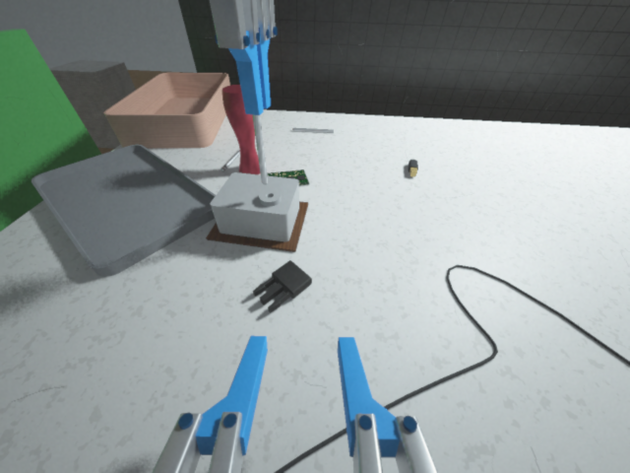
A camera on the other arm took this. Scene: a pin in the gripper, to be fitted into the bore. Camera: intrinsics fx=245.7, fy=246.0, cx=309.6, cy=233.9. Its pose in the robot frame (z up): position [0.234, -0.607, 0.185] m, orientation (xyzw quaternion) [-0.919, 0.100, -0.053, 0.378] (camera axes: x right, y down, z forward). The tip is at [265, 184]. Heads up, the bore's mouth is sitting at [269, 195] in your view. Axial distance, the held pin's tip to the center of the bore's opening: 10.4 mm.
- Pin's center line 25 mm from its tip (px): [261, 158]
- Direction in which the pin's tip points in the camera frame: [-0.02, 0.71, 0.71]
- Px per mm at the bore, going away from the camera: 0.6
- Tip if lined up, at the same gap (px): [268, 185]
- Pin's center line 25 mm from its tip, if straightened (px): [261, 158]
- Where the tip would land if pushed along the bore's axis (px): [266, 193]
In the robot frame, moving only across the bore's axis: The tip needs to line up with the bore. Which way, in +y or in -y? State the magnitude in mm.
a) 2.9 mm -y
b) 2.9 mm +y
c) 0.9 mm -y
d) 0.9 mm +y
a
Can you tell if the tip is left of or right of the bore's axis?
Left
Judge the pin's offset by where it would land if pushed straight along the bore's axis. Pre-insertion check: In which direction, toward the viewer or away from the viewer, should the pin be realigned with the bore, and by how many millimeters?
Toward the viewer, 2.8 mm
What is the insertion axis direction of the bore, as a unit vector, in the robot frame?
[0.00, 0.00, -1.00]
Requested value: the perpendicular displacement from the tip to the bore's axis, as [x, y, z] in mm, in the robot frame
[3.1, -2.9, 0.0]
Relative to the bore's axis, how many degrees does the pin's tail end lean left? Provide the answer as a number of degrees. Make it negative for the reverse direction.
0
